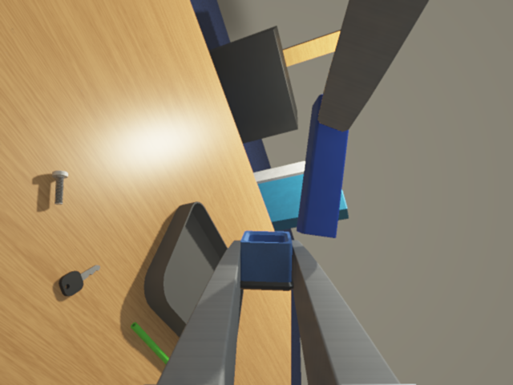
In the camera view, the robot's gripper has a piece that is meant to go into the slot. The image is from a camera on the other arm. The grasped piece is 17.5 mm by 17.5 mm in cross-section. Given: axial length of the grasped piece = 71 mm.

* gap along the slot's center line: 2.3 mm
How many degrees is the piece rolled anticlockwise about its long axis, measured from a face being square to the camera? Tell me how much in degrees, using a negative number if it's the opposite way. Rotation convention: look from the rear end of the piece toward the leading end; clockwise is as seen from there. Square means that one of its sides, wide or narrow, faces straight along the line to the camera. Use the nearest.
+15
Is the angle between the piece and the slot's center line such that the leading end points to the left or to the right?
left
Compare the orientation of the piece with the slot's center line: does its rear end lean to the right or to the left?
right
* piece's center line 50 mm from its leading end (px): [326, 141]
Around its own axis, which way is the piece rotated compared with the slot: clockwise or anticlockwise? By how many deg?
anticlockwise, 5°
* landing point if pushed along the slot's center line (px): [314, 238]
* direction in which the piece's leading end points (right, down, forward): [-0.14, 0.99, -0.06]
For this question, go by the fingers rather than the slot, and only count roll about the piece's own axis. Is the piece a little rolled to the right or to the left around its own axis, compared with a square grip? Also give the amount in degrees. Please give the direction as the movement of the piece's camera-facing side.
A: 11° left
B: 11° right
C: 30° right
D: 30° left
B
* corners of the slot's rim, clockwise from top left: [249, 231], [284, 232], [286, 241], [246, 240]
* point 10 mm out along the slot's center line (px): [266, 218]
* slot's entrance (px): [266, 236]
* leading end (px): [315, 234]
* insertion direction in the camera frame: [-0.01, 1.00, 0.08]
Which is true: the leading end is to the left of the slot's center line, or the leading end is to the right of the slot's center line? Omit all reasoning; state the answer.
right
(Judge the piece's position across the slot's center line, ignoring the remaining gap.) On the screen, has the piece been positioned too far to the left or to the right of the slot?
It has been positioned too far to the right.
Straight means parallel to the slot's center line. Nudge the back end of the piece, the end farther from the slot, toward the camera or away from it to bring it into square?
Toward the camera
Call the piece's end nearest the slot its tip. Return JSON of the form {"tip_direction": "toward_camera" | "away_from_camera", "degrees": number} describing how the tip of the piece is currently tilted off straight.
{"tip_direction": "toward_camera", "degrees": 9}
